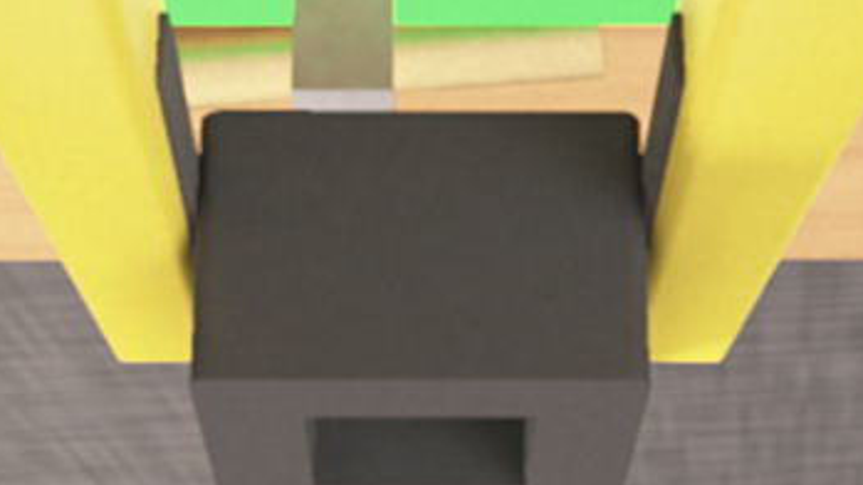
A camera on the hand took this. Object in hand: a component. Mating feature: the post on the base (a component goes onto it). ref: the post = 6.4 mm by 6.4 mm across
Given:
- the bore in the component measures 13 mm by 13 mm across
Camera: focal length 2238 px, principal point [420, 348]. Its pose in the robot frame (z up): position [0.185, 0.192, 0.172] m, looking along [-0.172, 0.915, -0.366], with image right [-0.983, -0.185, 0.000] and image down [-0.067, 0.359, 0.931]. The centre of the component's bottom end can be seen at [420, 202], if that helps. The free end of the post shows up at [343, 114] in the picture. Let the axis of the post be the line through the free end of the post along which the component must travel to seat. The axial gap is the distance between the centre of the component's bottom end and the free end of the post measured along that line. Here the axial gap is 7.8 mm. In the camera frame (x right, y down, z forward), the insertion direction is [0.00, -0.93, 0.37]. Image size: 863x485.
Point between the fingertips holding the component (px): [420, 336]
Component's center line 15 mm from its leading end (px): [420, 434]
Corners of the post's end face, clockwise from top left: [290, 90], [393, 90], [394, 137], [295, 137]
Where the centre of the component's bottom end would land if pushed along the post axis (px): [420, 89]
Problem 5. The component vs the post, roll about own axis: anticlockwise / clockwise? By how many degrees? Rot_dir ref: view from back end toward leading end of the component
0°
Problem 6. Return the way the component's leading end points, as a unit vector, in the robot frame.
[0.00, 0.00, -1.00]
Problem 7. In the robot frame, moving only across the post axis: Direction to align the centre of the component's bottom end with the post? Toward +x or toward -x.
+x
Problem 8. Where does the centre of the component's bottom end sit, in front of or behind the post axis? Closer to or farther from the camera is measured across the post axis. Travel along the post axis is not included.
In front
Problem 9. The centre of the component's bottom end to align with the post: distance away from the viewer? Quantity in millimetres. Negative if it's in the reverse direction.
3
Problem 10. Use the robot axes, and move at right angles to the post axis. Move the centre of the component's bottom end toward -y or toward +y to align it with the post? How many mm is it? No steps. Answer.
+y, 4 mm
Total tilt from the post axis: 0°
